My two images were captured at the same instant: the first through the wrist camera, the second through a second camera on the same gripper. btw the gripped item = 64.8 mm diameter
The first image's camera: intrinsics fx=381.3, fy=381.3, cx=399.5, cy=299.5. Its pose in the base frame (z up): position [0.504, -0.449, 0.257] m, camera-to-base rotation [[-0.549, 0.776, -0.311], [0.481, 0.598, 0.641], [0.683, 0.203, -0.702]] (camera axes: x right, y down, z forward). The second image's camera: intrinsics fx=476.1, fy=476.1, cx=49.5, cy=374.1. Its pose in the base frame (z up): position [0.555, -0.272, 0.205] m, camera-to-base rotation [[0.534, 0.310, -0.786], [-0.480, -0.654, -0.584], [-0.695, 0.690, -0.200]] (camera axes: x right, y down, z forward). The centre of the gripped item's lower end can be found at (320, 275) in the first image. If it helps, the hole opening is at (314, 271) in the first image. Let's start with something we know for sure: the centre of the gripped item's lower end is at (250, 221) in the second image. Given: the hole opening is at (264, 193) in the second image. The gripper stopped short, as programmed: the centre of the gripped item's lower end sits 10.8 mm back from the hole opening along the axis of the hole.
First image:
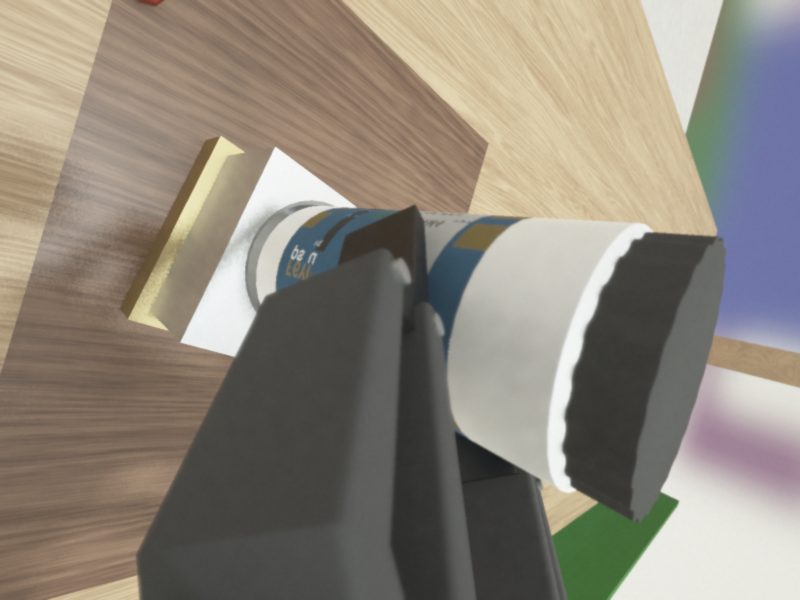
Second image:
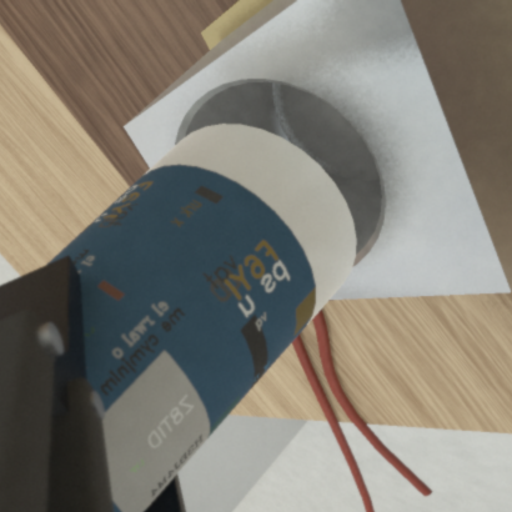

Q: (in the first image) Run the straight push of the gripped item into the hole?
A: No. Move the gripped item 0.8 mm up in the image and 2.9 mm away from the camera. Then guide it straight in.
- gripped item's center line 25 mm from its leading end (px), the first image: (351, 284)
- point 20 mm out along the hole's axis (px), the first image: (336, 278)
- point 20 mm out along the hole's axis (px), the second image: (224, 233)
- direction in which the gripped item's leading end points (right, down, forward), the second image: [0.70, -0.69, 0.20]
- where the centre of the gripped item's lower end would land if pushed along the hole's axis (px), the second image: (271, 199)
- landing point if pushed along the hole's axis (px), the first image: (309, 271)

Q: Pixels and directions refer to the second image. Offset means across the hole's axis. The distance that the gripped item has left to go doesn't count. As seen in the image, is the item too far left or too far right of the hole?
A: Too far right

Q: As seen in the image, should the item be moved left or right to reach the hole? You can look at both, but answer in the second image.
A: Left
